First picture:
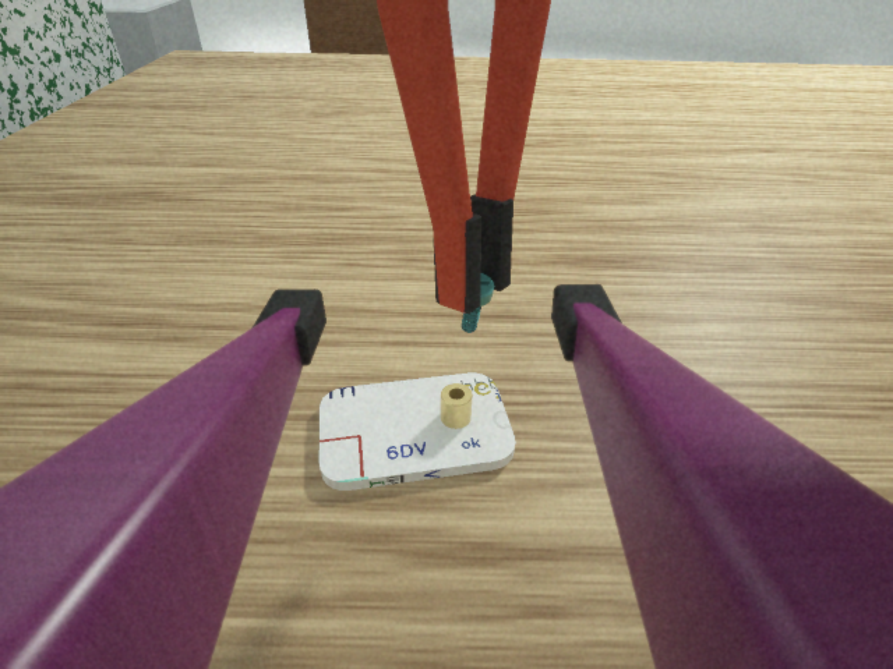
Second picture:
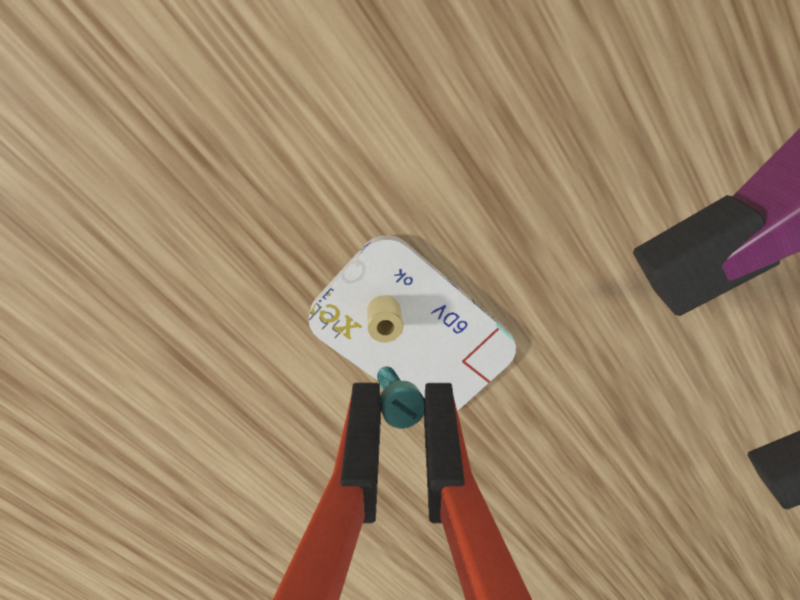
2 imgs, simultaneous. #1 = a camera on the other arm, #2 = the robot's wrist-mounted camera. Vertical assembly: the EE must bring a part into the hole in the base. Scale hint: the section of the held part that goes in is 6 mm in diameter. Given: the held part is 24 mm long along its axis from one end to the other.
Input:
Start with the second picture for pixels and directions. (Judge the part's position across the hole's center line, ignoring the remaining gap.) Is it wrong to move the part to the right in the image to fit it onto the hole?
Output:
No
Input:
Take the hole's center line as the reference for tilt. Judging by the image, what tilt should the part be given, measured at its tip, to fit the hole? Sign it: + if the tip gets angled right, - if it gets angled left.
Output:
9.6°
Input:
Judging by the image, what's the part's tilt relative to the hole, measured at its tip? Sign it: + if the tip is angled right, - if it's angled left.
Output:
-9.6°
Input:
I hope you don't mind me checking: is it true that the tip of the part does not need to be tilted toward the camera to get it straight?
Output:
No
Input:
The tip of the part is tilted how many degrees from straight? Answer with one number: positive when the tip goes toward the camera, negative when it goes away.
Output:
-11.6°
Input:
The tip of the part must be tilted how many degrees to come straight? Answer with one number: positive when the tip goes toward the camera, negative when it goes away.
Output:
+11.6°
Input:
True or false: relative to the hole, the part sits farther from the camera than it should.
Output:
False
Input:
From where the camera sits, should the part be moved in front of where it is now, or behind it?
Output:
behind
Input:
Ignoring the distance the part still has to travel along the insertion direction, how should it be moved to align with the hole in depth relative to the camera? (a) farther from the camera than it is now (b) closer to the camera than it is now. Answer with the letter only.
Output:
a
